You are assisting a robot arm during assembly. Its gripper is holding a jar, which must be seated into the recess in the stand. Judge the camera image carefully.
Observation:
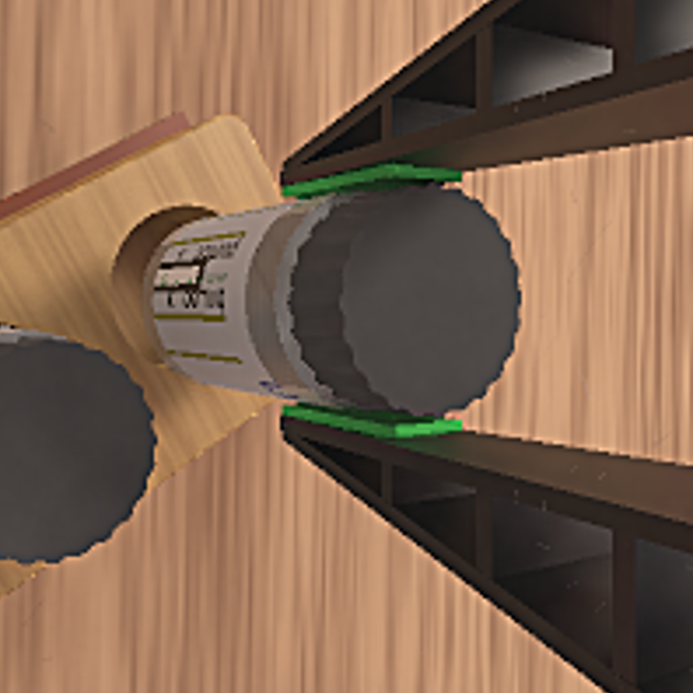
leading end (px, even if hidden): (215, 301)
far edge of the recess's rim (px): (263, 288)
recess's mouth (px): (190, 288)
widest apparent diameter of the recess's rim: 167 px
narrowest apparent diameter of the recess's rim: 153 px
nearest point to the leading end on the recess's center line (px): (210, 288)
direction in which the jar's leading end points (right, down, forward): [-0.53, 0.00, 0.85]
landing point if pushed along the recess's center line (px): (195, 301)
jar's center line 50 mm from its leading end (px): (374, 300)
